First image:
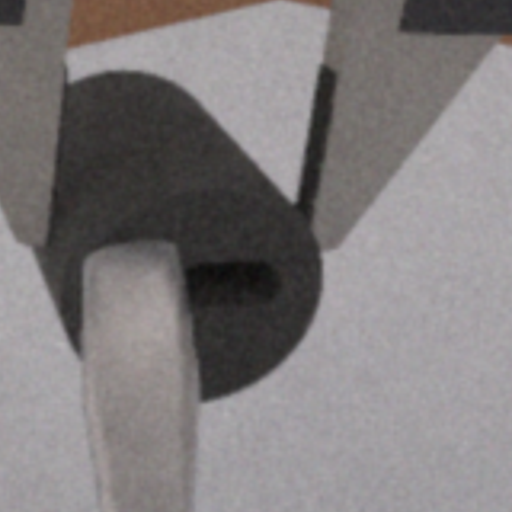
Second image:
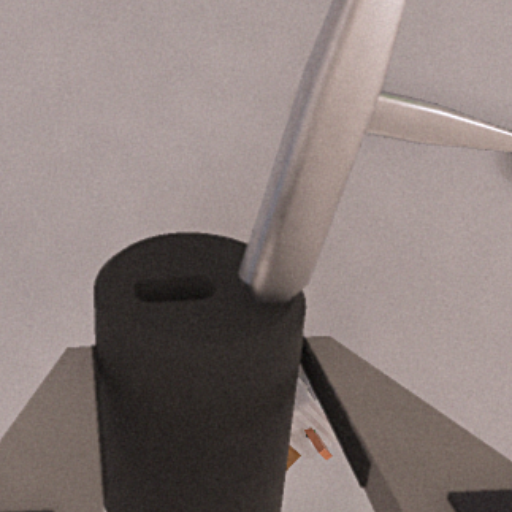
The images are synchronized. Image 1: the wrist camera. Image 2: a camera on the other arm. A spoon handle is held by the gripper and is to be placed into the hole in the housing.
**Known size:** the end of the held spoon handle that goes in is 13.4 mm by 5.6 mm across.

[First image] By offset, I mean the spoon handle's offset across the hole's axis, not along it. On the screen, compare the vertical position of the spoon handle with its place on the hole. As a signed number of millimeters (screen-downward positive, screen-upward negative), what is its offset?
-5.7 mm
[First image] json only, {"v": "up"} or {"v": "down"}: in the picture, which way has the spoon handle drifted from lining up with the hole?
{"v": "up"}
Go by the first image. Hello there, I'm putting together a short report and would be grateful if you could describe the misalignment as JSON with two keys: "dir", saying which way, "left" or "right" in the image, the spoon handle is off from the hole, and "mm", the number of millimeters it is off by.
{"dir": "left", "mm": 15.2}
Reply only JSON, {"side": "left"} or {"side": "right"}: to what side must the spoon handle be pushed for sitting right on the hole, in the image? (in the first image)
{"side": "right"}
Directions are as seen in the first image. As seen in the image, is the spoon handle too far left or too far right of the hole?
Too far left
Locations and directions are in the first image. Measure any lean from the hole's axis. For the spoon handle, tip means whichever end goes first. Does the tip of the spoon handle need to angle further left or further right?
Further left
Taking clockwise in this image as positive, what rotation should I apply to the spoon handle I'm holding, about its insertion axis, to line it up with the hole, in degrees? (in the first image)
+14°
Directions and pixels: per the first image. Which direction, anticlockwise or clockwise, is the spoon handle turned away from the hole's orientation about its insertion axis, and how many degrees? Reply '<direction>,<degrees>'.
anticlockwise,14
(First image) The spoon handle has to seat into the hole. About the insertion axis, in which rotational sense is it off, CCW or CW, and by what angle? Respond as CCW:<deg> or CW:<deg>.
CCW:14
